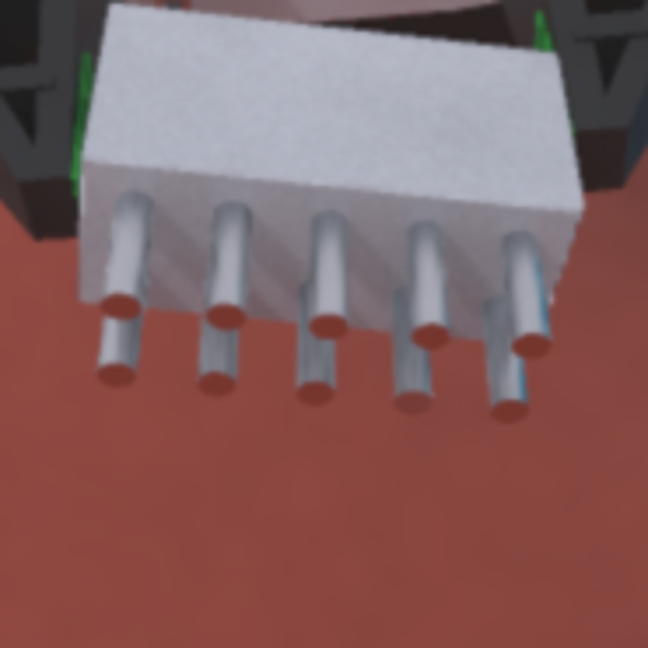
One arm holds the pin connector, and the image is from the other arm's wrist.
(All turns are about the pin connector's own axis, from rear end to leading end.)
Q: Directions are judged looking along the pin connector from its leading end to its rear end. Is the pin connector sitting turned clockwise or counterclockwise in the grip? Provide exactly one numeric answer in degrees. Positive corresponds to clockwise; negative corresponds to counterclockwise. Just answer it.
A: 11.7
